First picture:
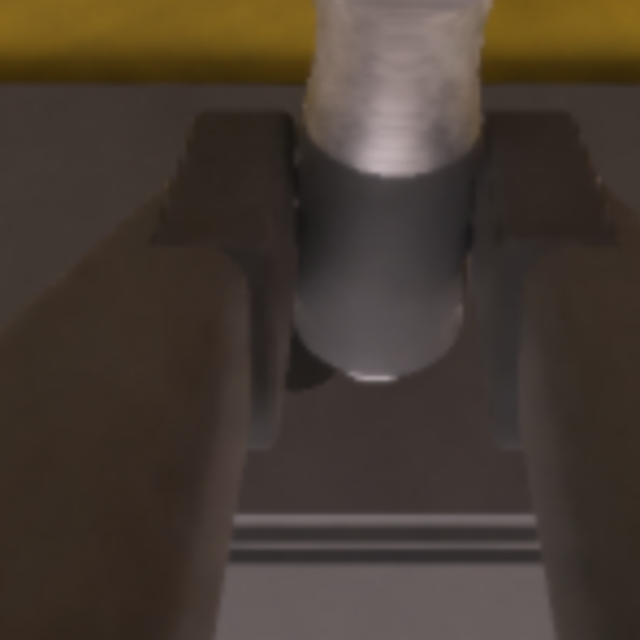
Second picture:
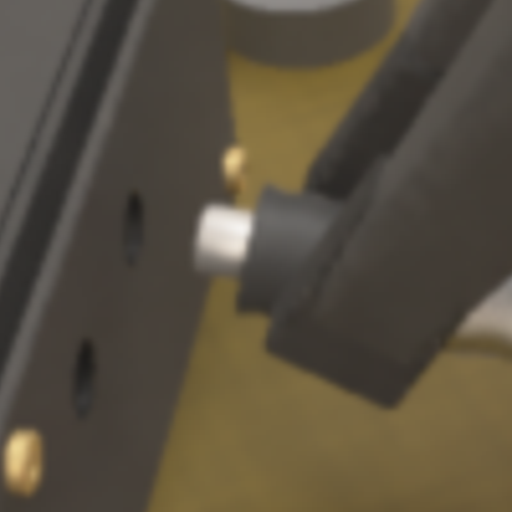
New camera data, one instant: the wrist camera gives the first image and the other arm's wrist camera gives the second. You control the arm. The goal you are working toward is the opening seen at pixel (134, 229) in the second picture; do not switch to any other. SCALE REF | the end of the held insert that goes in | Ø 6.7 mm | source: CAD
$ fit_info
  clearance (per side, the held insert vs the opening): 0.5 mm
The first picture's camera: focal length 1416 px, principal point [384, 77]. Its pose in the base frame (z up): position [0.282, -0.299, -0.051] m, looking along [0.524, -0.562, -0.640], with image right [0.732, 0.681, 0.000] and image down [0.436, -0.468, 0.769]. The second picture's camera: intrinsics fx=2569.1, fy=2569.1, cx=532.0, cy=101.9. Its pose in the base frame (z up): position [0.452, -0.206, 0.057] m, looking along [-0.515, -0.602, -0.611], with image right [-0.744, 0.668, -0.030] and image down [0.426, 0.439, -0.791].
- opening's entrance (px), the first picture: [297, 348]
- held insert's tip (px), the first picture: [374, 349]
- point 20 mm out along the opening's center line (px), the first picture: [285, 221]
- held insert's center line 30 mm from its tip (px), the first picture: [396, 62]
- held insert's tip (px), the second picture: [202, 238]
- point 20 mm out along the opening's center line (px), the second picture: [326, 236]
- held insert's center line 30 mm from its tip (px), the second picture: [499, 302]
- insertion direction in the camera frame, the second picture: [-1.00, -0.03, 0.09]
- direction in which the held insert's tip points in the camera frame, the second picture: [-0.98, -0.21, 0.02]
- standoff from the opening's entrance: 9.0 mm
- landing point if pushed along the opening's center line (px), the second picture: [113, 235]
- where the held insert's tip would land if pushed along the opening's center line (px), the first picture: [374, 401]
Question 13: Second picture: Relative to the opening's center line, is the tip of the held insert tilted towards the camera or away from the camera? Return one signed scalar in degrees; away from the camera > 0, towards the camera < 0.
-5
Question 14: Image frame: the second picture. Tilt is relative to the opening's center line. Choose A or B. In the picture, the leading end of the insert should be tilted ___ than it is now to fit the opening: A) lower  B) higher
A
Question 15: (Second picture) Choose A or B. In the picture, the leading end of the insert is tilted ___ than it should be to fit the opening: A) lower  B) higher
B
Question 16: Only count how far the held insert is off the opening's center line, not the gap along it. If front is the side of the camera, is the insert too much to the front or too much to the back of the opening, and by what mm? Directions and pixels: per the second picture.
Too much to the front, 8.5 mm.
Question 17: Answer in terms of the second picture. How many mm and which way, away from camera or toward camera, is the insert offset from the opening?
8.5 mm toward the camera.
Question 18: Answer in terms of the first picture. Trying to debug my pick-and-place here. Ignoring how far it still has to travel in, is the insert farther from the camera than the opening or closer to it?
Closer
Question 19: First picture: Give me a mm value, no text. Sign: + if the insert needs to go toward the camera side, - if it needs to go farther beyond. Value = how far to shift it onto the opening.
-5.6
